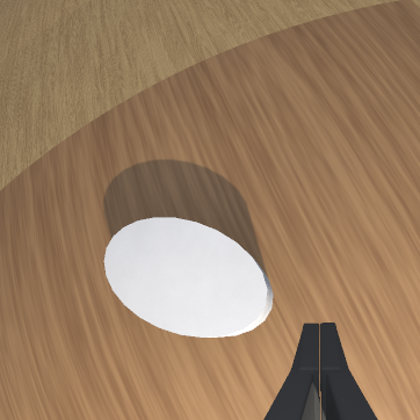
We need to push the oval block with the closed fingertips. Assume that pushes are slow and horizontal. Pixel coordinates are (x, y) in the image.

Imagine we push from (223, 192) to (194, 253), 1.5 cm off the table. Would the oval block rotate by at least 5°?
No

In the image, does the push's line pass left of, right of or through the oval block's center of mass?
Through it

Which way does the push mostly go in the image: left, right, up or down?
down
